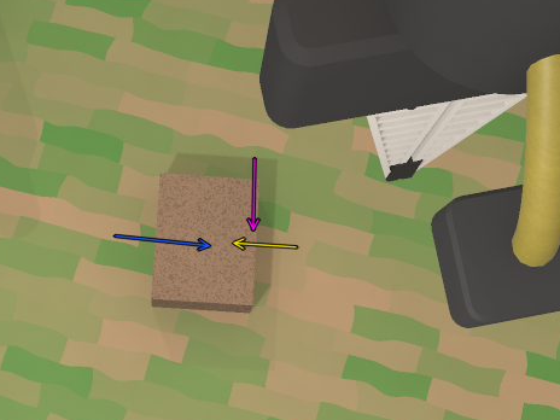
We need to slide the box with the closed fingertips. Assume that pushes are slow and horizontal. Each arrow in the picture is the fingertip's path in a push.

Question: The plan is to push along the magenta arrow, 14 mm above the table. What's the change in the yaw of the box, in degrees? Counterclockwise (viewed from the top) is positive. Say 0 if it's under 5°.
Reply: -27

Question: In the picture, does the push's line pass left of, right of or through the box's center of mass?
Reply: Right of it

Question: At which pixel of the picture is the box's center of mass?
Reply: (205, 243)

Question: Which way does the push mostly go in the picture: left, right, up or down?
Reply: down

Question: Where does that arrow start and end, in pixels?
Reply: From (254, 158) to (253, 229)
